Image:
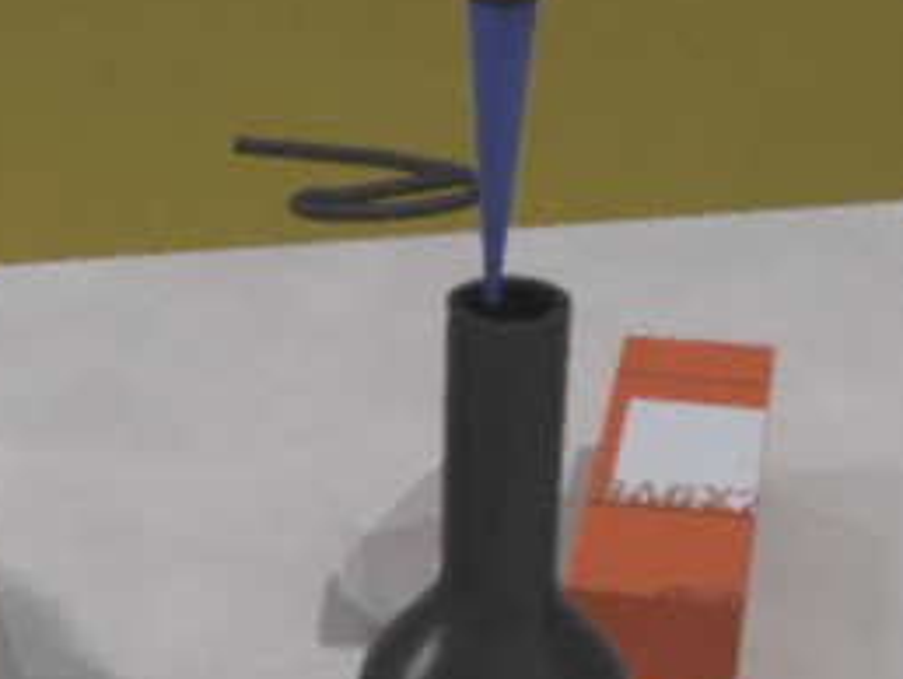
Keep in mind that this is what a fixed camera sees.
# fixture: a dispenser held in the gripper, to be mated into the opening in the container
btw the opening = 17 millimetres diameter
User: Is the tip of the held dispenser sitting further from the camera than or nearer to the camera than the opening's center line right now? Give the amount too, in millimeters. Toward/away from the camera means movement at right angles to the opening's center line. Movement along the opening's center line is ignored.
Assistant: 3.2 mm nearer

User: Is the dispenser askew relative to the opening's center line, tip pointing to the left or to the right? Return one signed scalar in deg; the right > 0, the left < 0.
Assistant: 0

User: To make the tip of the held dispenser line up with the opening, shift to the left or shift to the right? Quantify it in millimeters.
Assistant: 3.0 mm right

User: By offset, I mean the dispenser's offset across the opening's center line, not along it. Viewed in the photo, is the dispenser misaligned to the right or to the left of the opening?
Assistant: Left

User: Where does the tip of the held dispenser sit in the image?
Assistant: (492, 300)

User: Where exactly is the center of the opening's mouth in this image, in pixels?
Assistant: (509, 301)

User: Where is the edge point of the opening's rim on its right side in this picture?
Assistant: (557, 302)

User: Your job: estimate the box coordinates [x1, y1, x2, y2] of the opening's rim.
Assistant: [461, 281, 557, 322]

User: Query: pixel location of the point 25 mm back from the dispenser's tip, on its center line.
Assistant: (496, 166)

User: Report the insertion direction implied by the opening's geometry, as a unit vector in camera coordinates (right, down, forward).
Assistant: [0.04, 0.84, 0.54]

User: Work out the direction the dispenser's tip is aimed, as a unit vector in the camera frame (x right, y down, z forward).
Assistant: [0.04, 0.84, 0.54]

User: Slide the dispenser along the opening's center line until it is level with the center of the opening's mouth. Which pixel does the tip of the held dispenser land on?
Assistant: (491, 309)
